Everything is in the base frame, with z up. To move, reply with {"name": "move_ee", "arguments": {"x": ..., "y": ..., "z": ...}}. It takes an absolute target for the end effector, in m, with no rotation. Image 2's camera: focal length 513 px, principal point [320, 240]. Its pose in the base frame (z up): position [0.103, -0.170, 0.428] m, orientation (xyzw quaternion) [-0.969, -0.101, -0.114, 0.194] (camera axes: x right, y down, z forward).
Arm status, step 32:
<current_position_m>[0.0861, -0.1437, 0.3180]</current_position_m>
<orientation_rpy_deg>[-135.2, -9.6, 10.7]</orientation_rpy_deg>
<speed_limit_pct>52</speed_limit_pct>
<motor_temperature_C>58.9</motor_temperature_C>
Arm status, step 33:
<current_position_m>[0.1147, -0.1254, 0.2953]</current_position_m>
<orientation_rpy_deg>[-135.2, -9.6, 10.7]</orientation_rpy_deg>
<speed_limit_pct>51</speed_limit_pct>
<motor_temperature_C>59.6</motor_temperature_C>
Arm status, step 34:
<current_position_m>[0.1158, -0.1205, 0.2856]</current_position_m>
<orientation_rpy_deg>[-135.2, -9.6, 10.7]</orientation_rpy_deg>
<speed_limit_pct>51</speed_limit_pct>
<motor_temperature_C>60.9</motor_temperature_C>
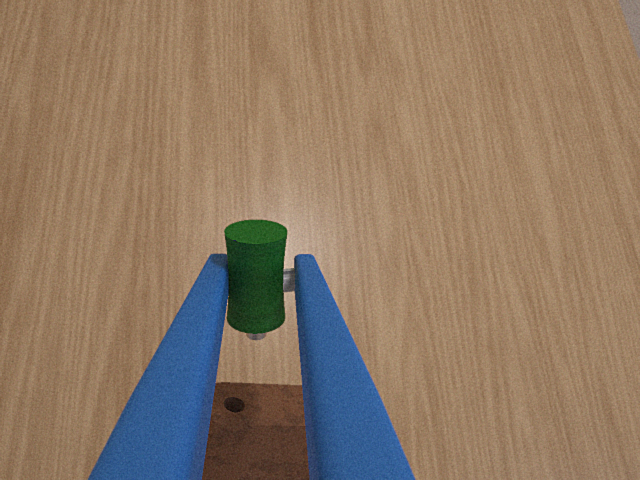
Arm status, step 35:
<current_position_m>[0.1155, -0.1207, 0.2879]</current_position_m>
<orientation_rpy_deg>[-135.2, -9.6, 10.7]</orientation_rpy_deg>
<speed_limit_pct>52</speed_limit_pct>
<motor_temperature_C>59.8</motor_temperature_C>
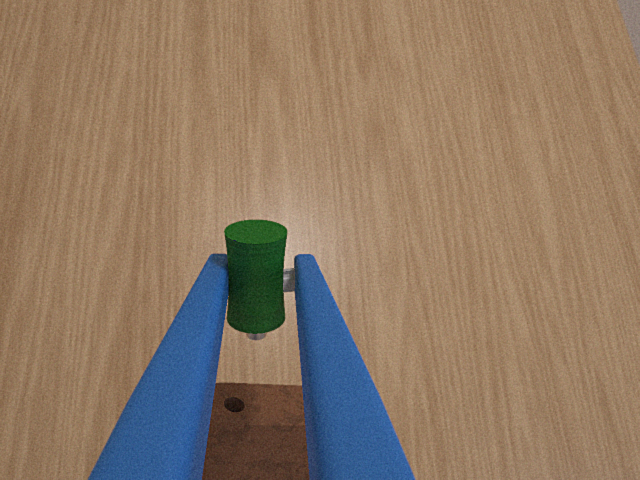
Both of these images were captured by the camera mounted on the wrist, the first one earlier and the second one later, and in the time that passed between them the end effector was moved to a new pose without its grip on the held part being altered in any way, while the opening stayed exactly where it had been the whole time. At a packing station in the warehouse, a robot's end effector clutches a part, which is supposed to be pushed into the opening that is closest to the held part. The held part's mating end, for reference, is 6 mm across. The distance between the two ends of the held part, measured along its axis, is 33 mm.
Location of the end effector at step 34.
[0.1158, -0.1205, 0.2856]
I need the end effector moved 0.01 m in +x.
{"name": "move_ee", "arguments": {"x": 0.1255, "y": -0.1207, "z": 0.2879}}
